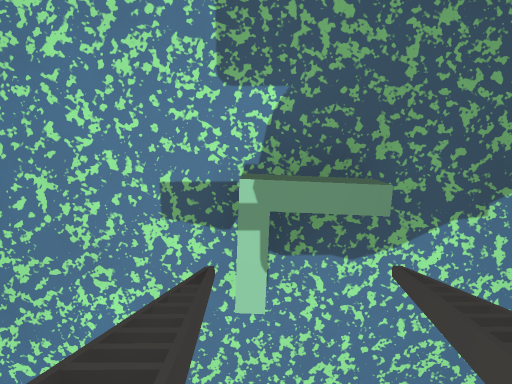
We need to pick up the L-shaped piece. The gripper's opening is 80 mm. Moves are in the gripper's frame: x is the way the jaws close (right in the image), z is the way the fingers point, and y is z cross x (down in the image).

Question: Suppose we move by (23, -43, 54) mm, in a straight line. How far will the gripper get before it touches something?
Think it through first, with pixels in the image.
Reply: Path of the gripper's tip: (303, 271) to (330, 166)
Height above the table: 56 mm to 2 mm
After 36 mm, a finger hits the L-shaped piece at (238, 209).
Answer: About 36 mm

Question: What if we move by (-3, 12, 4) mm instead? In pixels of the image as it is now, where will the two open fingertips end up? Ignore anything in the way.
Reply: (210, 292) and (380, 291)

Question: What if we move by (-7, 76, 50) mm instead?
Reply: (217, 352) and (342, 352)

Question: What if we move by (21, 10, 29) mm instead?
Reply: (260, 268) and (407, 267)

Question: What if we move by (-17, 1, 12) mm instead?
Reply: (184, 263) and (347, 262)

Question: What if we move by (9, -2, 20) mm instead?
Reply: (236, 252) and (393, 252)
